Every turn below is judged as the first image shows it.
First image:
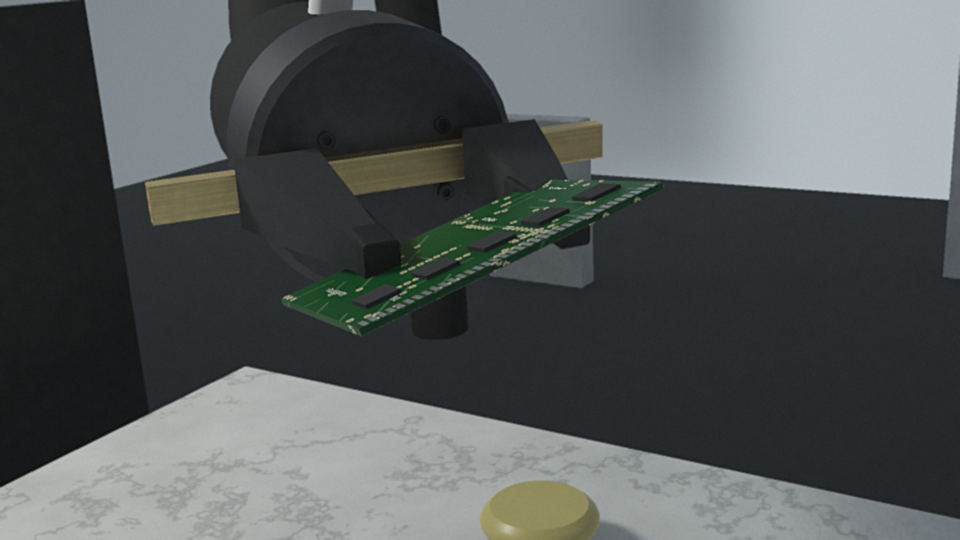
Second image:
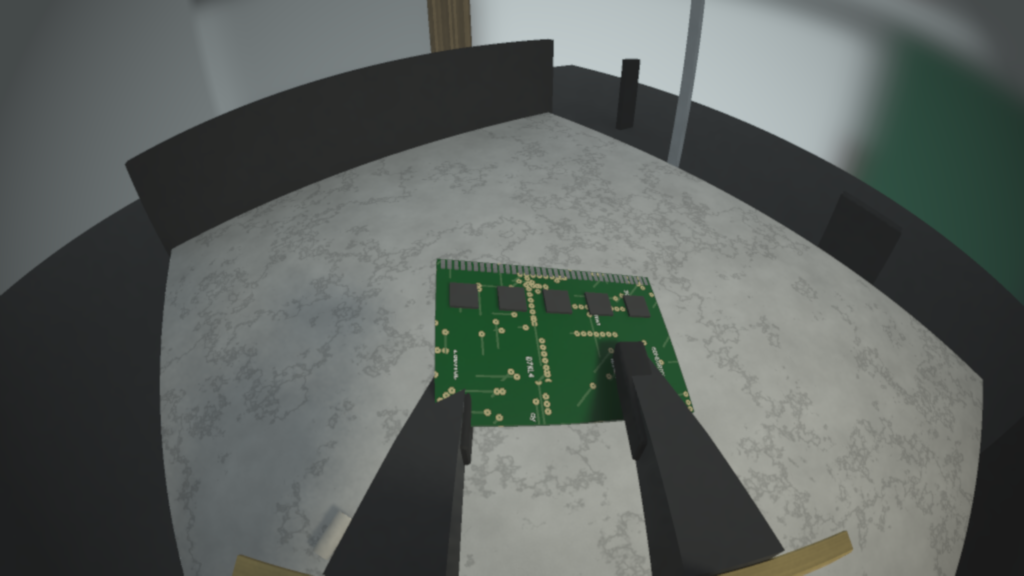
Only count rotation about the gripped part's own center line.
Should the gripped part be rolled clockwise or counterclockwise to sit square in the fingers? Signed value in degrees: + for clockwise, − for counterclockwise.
14

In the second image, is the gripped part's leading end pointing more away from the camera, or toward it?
Away

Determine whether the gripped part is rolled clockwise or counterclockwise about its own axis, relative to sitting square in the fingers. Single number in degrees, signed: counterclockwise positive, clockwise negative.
14
